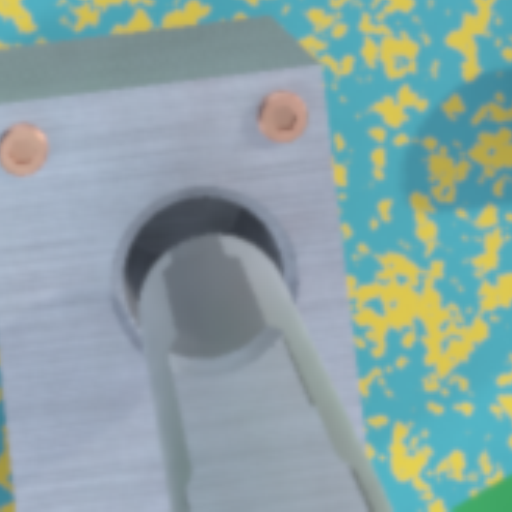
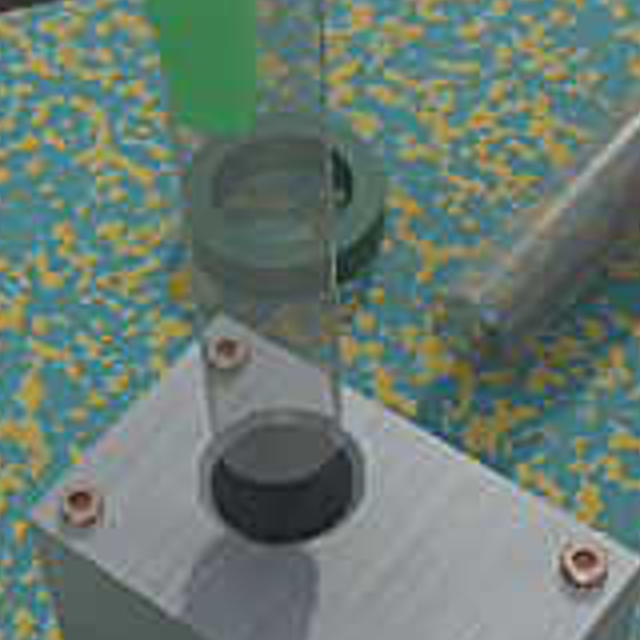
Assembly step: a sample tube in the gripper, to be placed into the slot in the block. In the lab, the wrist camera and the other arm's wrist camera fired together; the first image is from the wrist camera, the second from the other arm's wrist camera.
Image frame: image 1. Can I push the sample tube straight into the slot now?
Yes. It's lined up and straight, so slide it straight in.
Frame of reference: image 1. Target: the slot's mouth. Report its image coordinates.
x=204, y=281
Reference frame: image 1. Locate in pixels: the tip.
x=212, y=307
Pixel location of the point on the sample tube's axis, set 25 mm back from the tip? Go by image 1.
x=237, y=387
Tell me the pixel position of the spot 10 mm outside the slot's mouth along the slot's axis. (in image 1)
x=212, y=307
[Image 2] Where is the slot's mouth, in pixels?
x=281, y=476
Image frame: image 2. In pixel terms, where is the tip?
x=277, y=432
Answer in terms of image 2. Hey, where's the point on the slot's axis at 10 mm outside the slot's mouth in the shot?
x=277, y=433
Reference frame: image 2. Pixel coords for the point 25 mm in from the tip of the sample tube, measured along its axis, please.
x=266, y=312
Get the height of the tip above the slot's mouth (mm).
10.1 mm
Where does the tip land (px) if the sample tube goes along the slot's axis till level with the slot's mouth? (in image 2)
x=281, y=475
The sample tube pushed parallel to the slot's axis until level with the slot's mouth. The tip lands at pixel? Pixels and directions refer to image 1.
x=204, y=281
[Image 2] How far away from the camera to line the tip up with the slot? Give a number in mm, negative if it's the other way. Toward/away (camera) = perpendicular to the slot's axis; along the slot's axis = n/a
0.0
